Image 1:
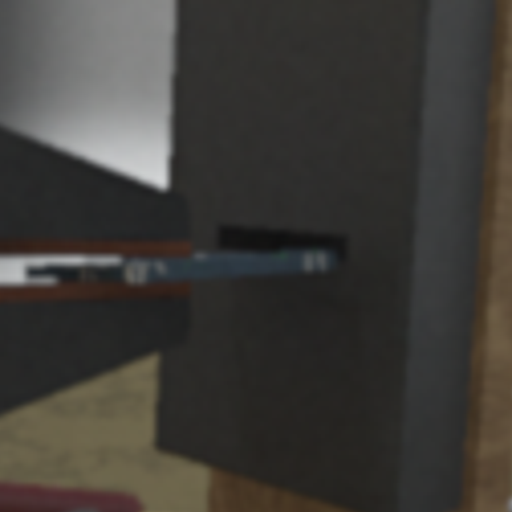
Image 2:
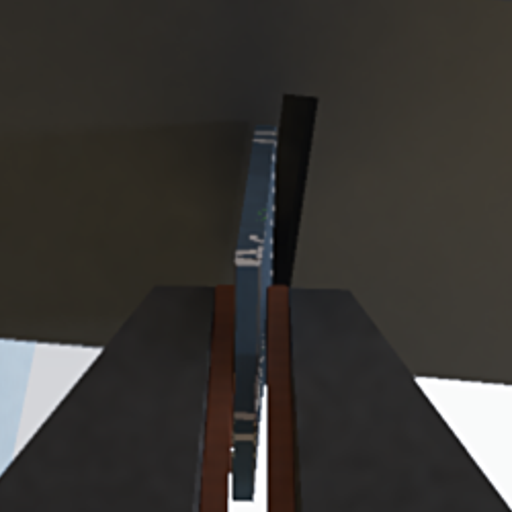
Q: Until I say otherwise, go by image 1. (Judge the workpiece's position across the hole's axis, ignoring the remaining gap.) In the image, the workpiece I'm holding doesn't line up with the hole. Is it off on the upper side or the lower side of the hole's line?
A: lower

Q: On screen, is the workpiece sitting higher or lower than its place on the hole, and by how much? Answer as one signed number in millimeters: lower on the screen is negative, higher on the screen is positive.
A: -2 mm

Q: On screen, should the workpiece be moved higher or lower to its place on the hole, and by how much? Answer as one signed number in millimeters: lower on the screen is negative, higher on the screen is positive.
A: +2 mm

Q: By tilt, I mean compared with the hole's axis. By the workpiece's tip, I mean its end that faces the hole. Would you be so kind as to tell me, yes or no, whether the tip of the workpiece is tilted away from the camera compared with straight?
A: No

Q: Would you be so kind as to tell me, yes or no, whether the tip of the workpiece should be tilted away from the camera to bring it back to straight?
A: Yes

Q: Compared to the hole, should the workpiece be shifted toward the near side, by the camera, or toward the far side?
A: Toward the far side, 2 mm.

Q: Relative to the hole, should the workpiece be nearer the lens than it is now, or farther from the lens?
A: Farther

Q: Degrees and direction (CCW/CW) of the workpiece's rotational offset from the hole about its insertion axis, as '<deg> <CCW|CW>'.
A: 5 CCW

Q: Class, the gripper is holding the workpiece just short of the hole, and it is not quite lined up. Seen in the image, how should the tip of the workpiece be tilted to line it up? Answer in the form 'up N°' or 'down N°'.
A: down 3°

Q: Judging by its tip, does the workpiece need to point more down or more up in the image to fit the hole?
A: down

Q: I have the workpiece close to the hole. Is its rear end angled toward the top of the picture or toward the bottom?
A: Bottom
